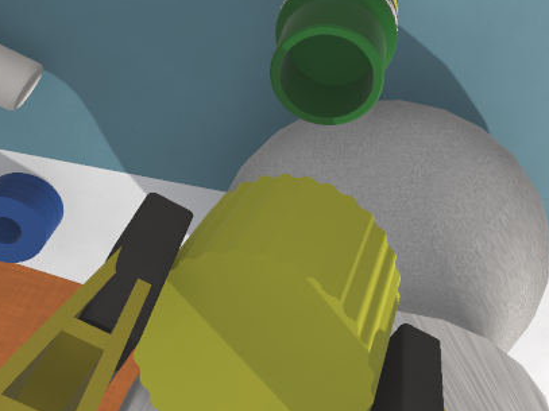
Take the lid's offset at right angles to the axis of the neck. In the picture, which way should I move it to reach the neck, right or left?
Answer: left
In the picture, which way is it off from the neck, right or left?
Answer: right
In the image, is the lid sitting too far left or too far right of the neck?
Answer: Right
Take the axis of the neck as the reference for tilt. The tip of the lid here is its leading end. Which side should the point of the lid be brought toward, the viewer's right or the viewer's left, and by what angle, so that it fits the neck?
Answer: The viewer's left, 11.2°
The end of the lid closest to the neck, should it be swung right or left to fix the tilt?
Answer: It should be swung left.
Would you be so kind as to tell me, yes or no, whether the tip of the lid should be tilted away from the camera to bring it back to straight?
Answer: No
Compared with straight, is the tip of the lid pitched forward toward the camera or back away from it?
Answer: The tip is pitched back away from the camera.
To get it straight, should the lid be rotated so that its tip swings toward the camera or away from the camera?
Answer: Toward the camera
